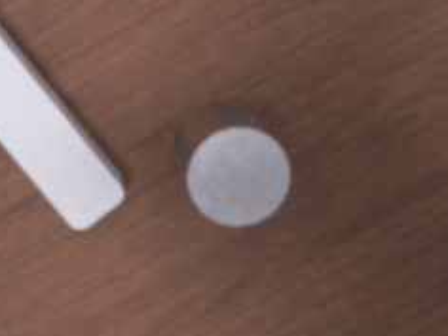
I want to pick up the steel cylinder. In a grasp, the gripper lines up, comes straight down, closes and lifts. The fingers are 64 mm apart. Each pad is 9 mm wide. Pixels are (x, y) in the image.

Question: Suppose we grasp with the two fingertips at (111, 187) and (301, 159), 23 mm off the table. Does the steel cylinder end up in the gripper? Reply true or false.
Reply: true
